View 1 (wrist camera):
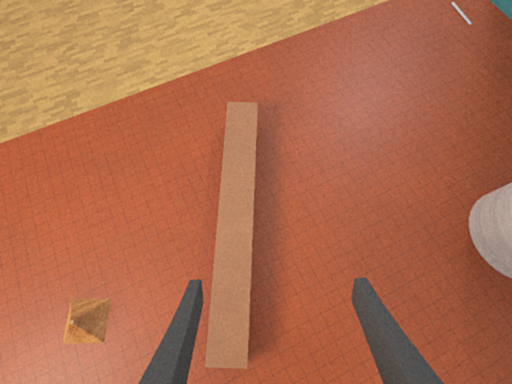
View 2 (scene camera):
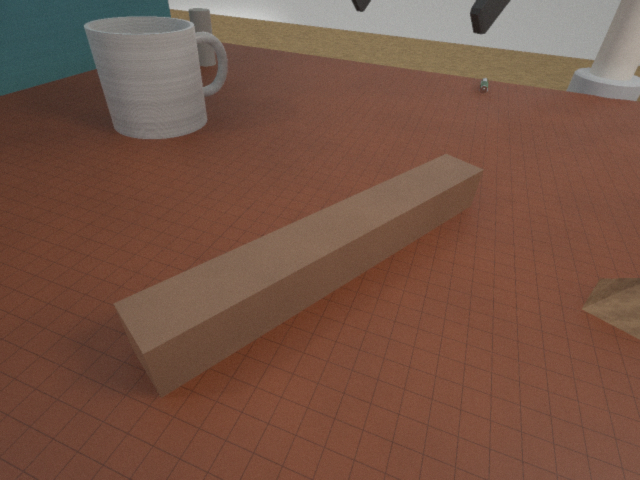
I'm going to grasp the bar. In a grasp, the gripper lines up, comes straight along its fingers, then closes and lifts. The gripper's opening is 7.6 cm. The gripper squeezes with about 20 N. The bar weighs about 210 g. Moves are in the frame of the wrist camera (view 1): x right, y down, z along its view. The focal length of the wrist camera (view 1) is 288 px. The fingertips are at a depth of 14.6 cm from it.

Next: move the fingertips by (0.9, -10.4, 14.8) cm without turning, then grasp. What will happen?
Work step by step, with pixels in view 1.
Open fingertips: (238, 138) and (312, 137)
Their height above the table: 2.1 cm
Way in: a finger hits the bar at (237, 148).
Answer: A finger hits the bar on the way in.

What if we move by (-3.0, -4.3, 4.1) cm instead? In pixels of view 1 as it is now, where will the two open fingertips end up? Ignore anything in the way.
(168, 202) and (285, 201)

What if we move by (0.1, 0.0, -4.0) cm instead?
(184, 326) and (392, 325)

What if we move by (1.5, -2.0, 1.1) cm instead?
(234, 246) and (373, 245)

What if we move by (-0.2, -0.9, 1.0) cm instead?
(201, 266) and (342, 265)

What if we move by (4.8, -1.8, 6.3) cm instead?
(285, 235) and (390, 234)

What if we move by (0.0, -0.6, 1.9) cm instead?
(208, 267) and (341, 266)

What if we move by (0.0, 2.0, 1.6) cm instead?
(207, 315) and (343, 314)

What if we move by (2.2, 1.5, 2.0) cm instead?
(247, 304) and (379, 303)
